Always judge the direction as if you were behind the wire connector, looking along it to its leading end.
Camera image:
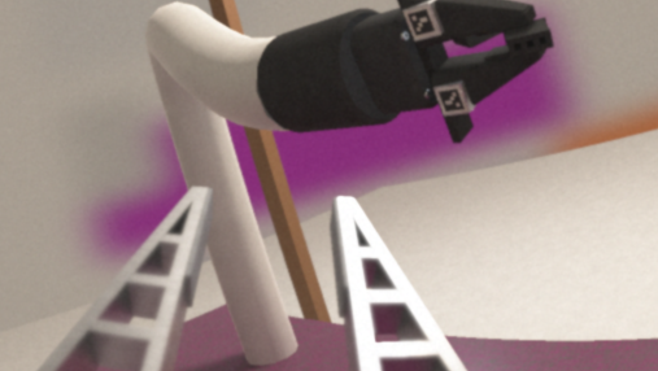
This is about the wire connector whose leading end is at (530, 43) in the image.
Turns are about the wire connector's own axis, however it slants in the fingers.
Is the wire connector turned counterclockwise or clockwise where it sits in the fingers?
Counterclockwise
